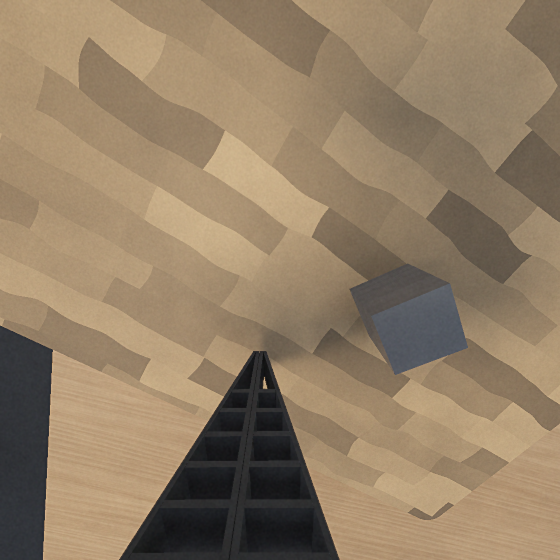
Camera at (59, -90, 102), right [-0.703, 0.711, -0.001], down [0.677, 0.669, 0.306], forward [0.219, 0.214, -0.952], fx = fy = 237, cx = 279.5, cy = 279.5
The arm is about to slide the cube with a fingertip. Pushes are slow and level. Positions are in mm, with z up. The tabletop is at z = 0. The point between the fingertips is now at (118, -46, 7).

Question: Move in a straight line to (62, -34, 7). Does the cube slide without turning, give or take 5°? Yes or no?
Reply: No
